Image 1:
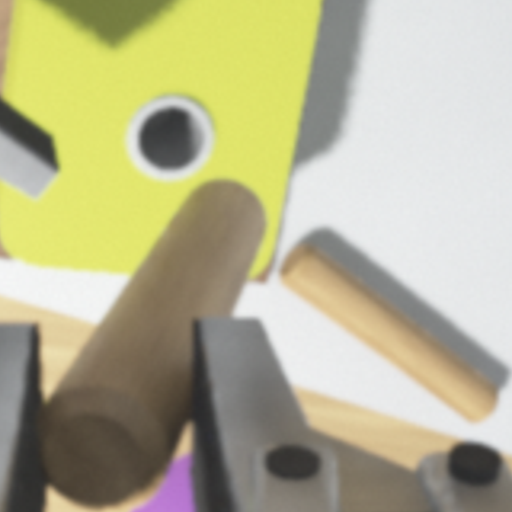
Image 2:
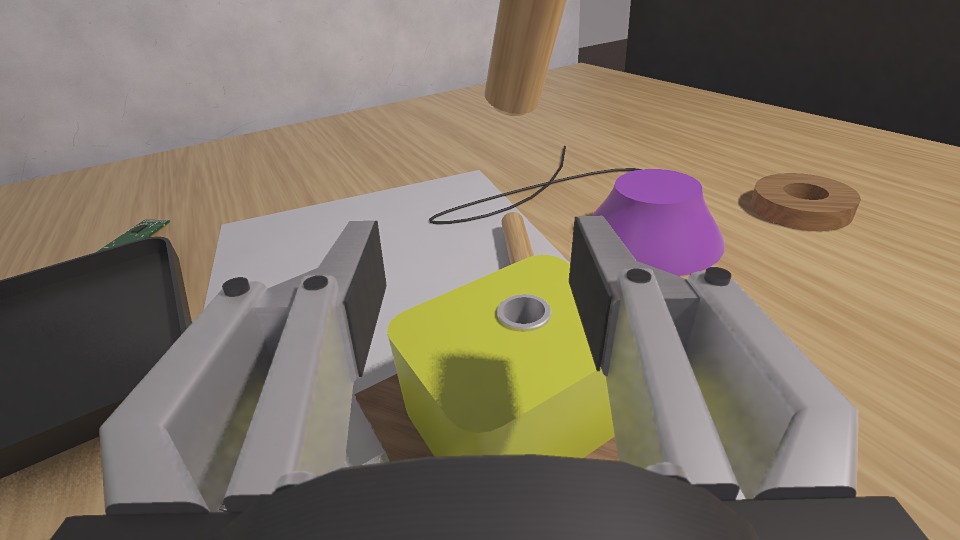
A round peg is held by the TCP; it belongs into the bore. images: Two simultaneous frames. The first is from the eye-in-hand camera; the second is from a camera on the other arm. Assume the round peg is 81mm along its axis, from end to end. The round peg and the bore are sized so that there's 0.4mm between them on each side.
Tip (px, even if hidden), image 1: (225, 217)
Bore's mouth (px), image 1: (170, 139)
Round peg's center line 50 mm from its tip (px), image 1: (160, 336)
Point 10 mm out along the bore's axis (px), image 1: (178, 150)
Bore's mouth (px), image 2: (523, 310)
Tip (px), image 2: (510, 104)
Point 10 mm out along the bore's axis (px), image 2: (523, 287)
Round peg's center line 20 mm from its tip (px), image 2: (527, 26)
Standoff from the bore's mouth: 73.7 mm
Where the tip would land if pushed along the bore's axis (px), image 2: (519, 322)
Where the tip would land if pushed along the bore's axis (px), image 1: (155, 113)
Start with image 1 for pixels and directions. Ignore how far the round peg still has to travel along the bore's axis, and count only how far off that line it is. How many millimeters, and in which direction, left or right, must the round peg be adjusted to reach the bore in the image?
3.6 mm, right
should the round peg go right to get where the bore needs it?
yes
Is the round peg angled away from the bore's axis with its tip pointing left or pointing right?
Right
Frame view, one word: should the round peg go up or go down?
down
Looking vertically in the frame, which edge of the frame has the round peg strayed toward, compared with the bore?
The top edge
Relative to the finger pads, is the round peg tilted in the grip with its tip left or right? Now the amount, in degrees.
Right, 14.3°
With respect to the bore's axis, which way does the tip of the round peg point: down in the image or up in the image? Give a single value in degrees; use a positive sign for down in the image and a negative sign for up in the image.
0.9
